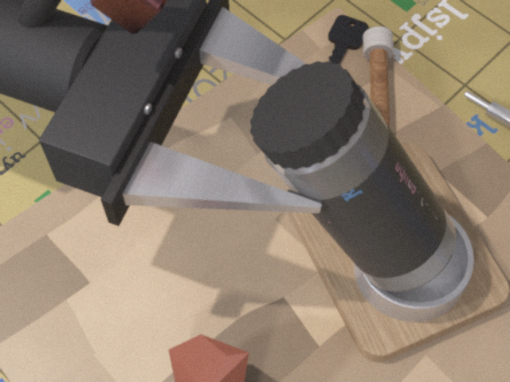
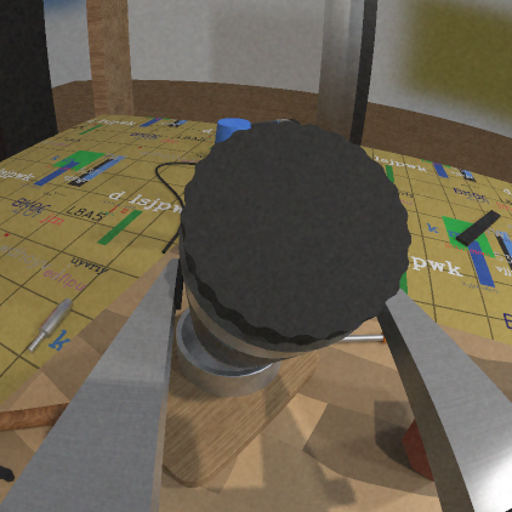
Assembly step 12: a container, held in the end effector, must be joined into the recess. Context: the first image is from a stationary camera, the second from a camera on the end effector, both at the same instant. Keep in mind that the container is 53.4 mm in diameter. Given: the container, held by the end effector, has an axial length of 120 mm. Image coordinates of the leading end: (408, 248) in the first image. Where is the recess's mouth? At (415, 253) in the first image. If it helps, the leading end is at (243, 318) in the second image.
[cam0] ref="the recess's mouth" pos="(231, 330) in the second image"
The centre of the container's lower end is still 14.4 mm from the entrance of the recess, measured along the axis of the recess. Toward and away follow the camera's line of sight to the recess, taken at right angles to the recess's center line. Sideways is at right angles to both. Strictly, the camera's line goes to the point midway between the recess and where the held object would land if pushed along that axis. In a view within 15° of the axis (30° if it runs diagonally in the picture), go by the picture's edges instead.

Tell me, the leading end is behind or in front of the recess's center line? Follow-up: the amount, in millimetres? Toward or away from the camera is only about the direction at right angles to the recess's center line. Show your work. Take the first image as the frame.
The first image: leading end at (408, 248), recess at (415, 253)
The second image: leading end at (243, 318), recess at (231, 330)
Let g be the gap along the axis, d the offset away from the first image's camera, and s the offset to the right in the first image
s ≈ -4.3 mm
In the first image it looks 1.1 mm out along the axis: 0.44 g + 0.9 d + 0.01 s = 1.1
In the second image it looks 6.4 mm out along the axis: 0.65 g - 0.05 d + 0.76 s = 6.4
Solving: g = 14.4 mm, d = -5.8 mm
Final answer: in front, 5.8 mm
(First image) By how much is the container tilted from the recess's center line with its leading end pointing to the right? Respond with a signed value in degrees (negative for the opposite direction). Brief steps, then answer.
Leading end at (408, 248)
50 mm back along its center line: (368, 196)
If it were straight, that would be at (424, 204)
The difference has a component of 56.2 px to the left
At about 2.1 px/mm, that's 56.2 / 2.1 = 26.8 mm
Its tail end leans asin(26.8 / 50) = 32° that way, so its leading end points to the right
Final answer: +32
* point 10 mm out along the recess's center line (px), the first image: (418, 245)
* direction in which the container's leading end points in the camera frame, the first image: [0.50, 0.55, 0.66]
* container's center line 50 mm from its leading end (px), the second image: (257, 296)
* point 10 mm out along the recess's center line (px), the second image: (232, 318)
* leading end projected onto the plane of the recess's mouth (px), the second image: (242, 336)
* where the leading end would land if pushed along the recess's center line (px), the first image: (404, 259)
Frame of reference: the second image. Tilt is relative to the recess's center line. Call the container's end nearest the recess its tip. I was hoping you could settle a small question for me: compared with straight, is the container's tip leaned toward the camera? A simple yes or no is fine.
No
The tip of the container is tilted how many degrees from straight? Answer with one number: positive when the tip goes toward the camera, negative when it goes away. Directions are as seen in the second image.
-32°
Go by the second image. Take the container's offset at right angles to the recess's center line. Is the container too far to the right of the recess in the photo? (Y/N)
Y
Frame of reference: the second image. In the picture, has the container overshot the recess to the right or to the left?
It has overshot to the right.
